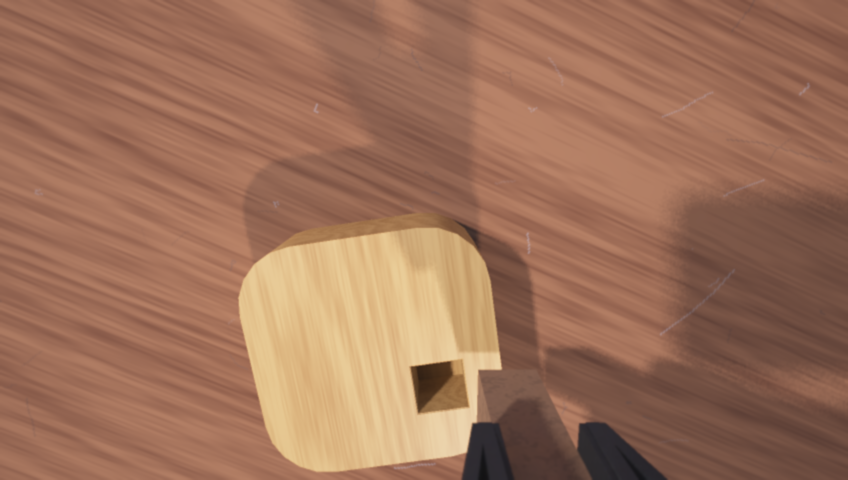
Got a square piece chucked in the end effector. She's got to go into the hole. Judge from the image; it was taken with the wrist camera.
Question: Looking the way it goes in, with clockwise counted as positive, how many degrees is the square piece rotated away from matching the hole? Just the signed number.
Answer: +9
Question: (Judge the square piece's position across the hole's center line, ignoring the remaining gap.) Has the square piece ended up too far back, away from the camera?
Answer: No
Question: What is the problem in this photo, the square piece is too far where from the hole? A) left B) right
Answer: B
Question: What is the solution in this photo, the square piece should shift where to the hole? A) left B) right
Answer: A
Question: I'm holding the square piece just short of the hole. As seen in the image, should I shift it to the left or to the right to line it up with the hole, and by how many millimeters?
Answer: To the left, 11.7 mm
